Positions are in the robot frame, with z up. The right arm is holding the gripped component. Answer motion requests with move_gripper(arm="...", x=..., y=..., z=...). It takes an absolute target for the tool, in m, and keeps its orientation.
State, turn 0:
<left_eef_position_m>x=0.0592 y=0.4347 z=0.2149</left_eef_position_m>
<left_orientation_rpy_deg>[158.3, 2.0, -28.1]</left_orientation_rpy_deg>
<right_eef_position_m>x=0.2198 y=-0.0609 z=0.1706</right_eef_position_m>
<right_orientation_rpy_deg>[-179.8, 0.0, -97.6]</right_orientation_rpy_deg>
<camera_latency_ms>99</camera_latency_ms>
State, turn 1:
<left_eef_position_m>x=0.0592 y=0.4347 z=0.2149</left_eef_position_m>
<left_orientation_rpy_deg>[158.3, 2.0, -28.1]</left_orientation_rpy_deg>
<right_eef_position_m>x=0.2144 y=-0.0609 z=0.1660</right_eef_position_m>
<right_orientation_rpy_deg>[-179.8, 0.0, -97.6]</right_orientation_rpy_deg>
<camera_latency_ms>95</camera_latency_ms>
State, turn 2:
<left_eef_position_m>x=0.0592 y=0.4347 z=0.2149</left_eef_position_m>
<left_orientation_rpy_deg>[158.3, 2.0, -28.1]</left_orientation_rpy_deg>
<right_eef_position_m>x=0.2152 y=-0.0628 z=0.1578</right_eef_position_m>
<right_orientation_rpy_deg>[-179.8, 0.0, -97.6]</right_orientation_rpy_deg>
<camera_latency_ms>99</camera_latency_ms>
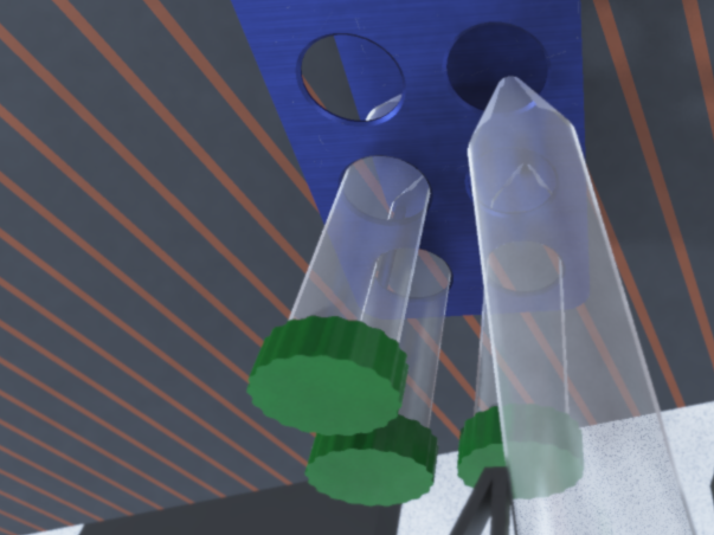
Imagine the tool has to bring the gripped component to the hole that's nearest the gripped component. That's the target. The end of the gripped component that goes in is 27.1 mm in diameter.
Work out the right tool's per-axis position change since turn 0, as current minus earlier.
x=-0.0046 y=-0.0019 z=-0.0128
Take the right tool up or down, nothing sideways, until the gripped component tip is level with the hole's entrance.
move_gripper(arm="right", x=0.2152, y=-0.0628, z=0.1558)
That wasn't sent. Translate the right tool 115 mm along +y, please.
move_gripper(arm="right", x=0.2152, y=0.0522, z=0.1578)
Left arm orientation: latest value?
[158.3, 2.0, -28.1]
